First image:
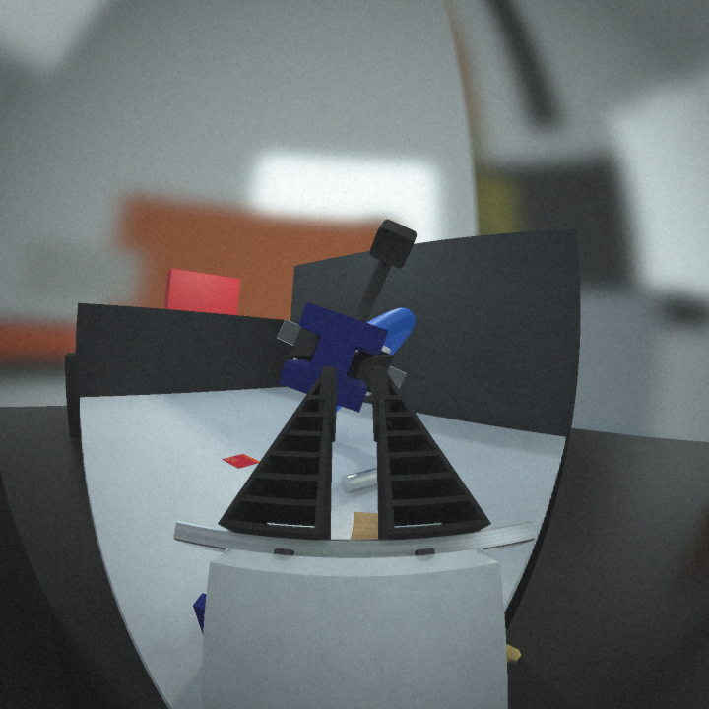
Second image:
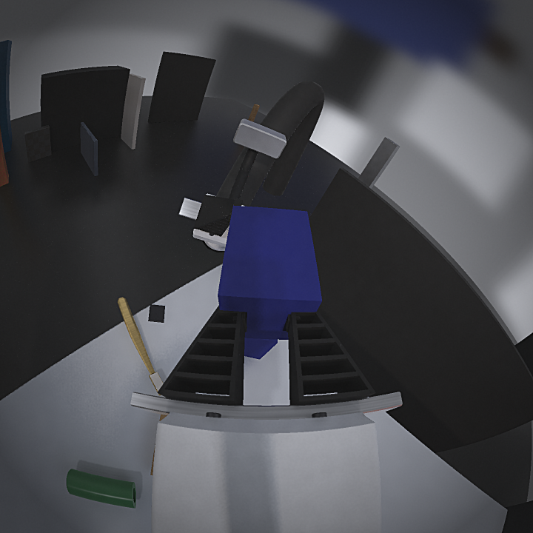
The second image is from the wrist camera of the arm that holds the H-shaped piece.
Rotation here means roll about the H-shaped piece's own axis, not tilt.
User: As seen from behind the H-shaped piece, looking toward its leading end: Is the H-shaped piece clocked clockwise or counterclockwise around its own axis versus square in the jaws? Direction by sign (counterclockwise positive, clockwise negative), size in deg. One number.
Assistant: -5
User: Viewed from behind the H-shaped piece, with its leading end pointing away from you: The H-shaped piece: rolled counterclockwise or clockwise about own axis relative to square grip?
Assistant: Clockwise
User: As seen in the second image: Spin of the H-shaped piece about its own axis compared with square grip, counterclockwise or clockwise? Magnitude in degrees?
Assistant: 5 degrees clockwise
